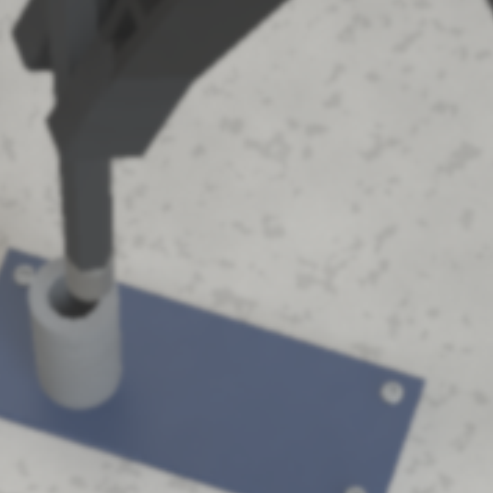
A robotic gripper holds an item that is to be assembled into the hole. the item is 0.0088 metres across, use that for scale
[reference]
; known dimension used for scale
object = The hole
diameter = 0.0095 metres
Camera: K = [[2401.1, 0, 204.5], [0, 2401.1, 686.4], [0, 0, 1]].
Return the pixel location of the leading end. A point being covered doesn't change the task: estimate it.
(90, 280)
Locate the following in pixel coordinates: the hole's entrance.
(73, 294)
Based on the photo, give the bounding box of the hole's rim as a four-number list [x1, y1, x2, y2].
[47, 271, 99, 318]
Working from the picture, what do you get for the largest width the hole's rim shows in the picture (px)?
52
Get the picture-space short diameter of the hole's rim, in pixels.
47
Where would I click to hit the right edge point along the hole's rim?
(99, 293)
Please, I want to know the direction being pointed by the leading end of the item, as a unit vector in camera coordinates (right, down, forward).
[-0.02, 0.31, 0.95]
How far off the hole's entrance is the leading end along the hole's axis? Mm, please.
10.5 mm
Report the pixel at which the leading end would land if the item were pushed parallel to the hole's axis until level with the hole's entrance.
(92, 307)
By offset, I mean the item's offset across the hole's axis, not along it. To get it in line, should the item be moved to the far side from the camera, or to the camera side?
To the far side from the camera, 2.8 mm.
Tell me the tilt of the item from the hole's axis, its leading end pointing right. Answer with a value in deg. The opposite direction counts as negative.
0
